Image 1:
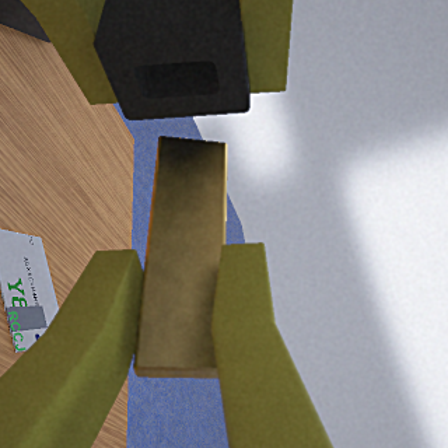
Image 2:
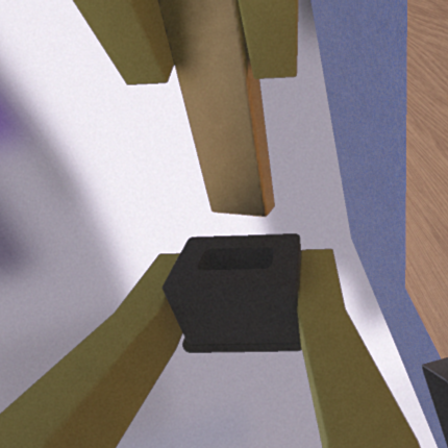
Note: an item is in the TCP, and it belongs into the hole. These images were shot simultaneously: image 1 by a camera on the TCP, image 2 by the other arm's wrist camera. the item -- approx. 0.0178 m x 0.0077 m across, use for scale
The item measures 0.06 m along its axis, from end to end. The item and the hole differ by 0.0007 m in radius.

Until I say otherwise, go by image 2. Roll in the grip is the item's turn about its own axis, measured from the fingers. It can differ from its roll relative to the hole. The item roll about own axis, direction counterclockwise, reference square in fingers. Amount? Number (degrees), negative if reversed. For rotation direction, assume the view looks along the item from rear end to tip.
-14
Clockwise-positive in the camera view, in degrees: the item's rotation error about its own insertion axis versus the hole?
14°
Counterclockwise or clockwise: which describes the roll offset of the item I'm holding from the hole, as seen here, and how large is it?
Clockwise, 14°.
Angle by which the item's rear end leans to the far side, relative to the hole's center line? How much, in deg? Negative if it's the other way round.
3
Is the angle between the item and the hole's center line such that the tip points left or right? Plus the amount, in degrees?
Left, 1 degree
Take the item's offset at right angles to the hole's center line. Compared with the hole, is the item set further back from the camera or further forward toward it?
Further back
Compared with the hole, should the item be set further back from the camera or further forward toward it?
Further forward
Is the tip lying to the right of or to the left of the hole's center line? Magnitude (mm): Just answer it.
Right, 4.7 mm
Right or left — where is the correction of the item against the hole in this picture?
Left
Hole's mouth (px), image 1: (177, 80)
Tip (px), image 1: (193, 147)
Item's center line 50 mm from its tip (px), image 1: (181, 328)
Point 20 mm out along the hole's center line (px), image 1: (170, 142)
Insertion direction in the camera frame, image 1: [-0.02, -0.87, 0.49]
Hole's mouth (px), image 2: (236, 258)
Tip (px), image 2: (243, 210)
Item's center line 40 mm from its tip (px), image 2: (213, 46)
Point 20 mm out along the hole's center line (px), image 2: (219, 187)
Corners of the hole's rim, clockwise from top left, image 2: (204, 248), (274, 246), (271, 268), (195, 270)
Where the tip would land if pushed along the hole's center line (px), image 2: (246, 223)
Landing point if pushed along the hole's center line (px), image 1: (194, 135)
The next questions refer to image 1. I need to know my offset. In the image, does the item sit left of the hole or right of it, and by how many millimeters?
Right of it, 5.4 mm
